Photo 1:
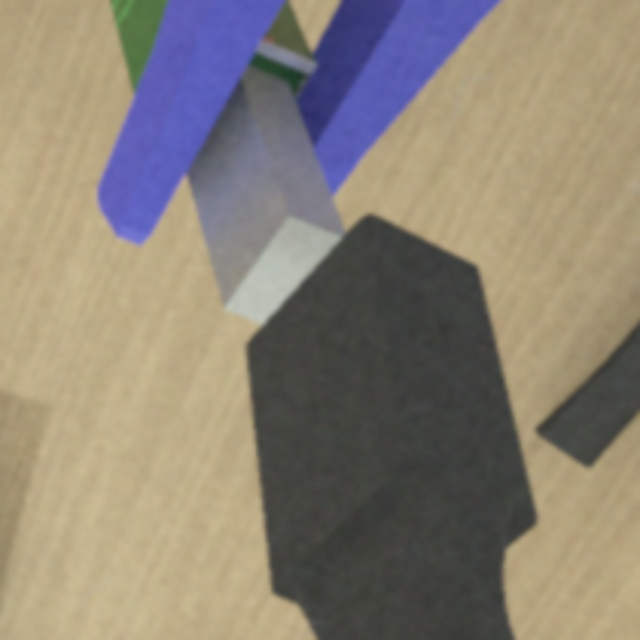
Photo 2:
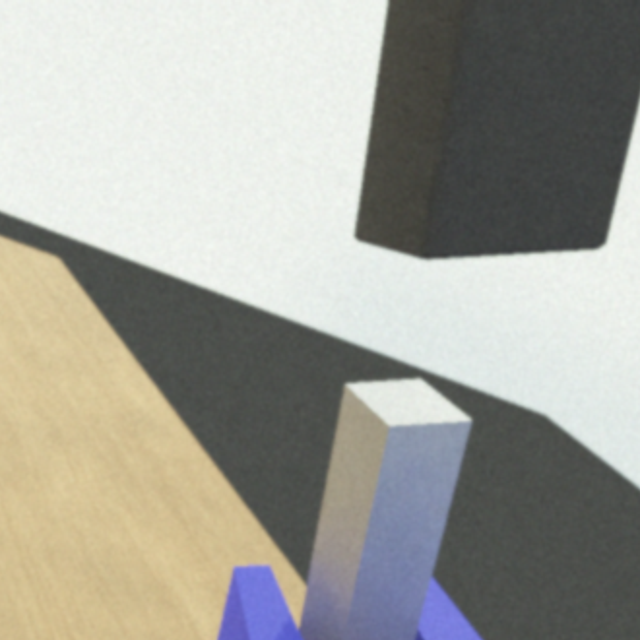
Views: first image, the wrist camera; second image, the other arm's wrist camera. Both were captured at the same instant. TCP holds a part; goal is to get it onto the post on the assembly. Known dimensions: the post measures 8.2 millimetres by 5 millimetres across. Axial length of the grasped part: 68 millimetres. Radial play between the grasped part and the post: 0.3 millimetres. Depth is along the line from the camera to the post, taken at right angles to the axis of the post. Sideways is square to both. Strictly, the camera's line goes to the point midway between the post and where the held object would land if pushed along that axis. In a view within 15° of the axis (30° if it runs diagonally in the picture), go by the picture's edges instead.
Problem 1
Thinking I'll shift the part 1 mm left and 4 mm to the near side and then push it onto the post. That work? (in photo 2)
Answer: No. That move goes the wrong way. Tilt the part's rear end 3 deg right and 7 deg to the near side, pivoting on its leading end. Roll it 3 deg counterclockwise, as seen from its rear end. Shift the part 1 mm left and 4 mm to the far side. Then guide it straight on.
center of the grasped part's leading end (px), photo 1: (357, 307)
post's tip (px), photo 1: (285, 275)
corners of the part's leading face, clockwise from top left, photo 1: (366, 207), (483, 265), (350, 397), (240, 346)
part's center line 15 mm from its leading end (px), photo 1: (383, 455)
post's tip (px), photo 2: (405, 401)
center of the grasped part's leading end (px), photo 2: (467, 245)
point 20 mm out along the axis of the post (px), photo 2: (480, 67)
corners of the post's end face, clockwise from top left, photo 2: (345, 384), (420, 379), (471, 420), (389, 425)
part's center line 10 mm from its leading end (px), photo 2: (504, 52)
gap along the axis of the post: 11 mm
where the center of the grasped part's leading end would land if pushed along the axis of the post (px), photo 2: (425, 425)
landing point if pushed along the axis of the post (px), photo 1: (327, 226)
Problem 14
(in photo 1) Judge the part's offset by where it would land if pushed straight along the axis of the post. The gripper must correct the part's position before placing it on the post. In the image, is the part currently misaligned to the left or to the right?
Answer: To the right
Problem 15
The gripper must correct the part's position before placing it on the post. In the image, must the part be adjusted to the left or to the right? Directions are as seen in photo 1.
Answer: To the left
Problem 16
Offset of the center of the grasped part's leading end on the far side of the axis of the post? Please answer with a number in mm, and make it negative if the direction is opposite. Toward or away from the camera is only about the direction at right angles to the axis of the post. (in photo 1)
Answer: -2
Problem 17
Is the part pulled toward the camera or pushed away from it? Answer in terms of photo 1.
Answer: pulled
